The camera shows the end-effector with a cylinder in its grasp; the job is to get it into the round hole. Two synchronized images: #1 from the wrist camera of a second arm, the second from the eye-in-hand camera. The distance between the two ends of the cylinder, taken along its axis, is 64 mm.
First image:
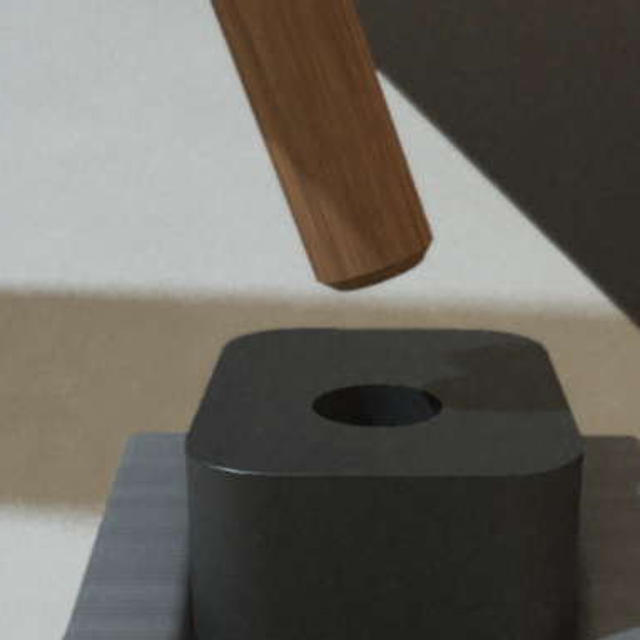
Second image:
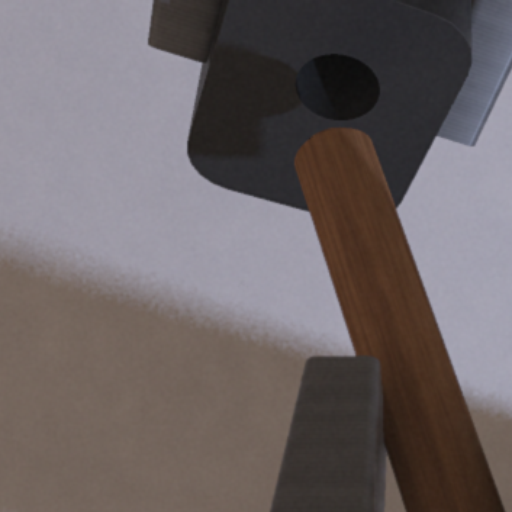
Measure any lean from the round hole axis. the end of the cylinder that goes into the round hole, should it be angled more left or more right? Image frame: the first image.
left

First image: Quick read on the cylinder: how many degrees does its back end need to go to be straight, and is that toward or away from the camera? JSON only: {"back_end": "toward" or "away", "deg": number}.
{"back_end": "toward", "deg": 2}

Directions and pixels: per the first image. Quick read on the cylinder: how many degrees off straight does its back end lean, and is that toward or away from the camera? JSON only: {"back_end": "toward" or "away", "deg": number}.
{"back_end": "away", "deg": 2}
